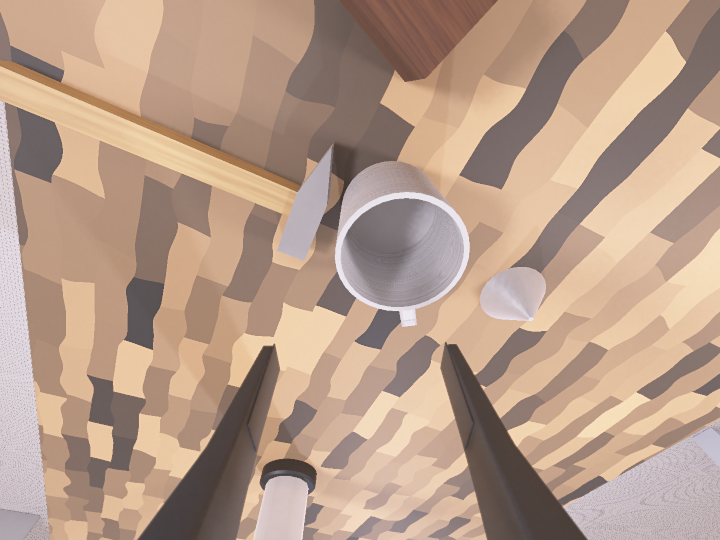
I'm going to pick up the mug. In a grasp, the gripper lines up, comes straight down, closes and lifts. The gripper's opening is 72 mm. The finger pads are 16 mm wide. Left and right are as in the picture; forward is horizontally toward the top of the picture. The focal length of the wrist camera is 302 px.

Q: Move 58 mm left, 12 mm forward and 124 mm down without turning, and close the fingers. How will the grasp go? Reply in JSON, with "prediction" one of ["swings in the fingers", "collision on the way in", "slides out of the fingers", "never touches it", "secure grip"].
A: {"prediction": "collision on the way in"}
